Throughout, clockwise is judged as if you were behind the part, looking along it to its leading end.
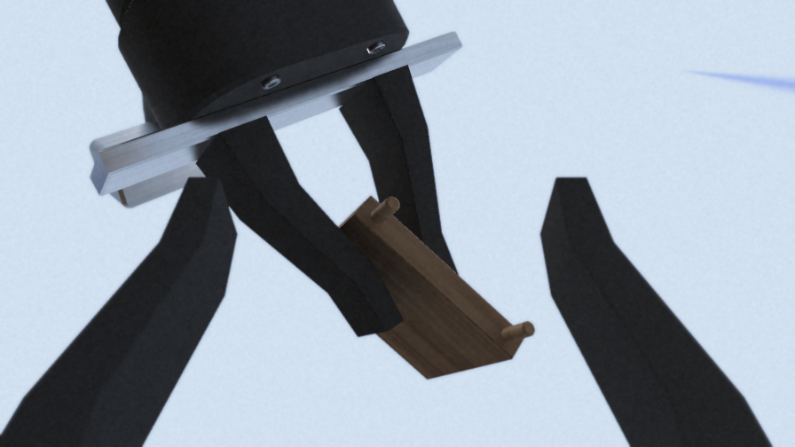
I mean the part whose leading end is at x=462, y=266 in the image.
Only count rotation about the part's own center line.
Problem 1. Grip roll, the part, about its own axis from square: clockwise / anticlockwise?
clockwise

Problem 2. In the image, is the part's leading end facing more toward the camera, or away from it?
toward
